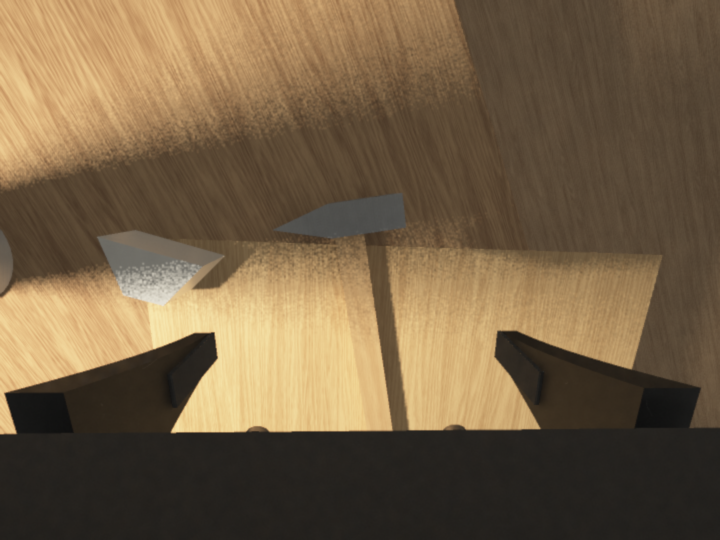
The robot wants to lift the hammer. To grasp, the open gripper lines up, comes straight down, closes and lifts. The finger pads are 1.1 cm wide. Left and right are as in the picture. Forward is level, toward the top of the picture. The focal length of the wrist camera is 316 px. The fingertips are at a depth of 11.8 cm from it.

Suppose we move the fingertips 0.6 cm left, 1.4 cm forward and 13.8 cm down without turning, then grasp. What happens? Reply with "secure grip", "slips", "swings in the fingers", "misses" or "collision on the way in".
secure grip

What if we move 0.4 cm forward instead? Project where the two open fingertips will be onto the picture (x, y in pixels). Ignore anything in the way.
(215, 335) and (496, 334)

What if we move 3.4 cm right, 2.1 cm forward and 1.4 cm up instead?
(299, 303) and (629, 302)
